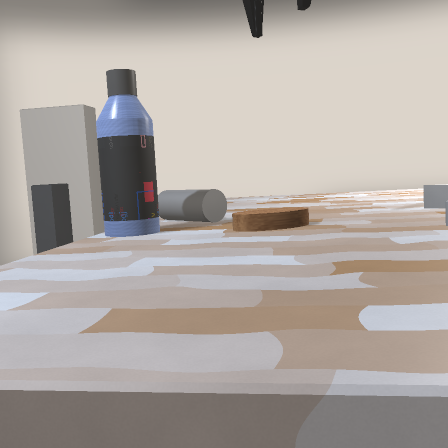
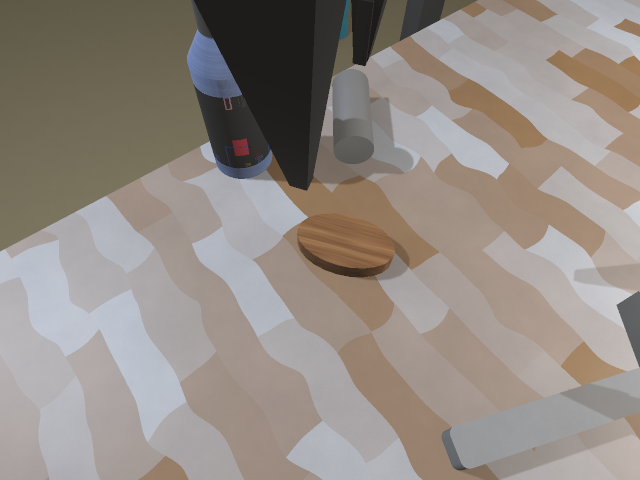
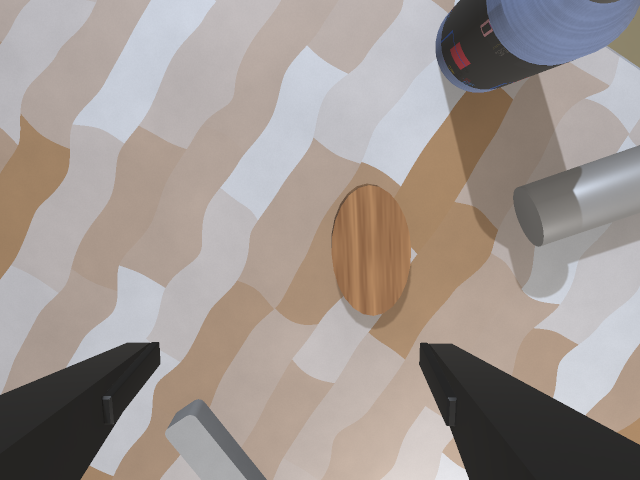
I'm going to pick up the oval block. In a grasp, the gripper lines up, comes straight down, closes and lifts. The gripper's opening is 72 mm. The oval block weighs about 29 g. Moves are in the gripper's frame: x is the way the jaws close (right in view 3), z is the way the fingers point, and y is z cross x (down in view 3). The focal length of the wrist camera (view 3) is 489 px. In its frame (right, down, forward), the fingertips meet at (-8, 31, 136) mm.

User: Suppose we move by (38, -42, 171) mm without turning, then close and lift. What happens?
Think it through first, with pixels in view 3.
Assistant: Open fingertips: (311, 174) and (430, 173)
Their height above the table: 8 mm
Way in: clear.
Between the pads: nothing. They close 3 mm to the side of it.
Answer: The fingers miss it, and close on air.

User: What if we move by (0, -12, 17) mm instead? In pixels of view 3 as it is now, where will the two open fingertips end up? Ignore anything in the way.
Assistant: (176, 293) and (410, 294)

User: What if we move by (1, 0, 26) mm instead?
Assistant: (190, 321) and (408, 321)

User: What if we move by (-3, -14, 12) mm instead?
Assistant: (159, 293) and (401, 293)

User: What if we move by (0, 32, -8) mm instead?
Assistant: (157, 476) and (420, 477)

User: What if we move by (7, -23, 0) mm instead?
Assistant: (180, 271) and (447, 272)
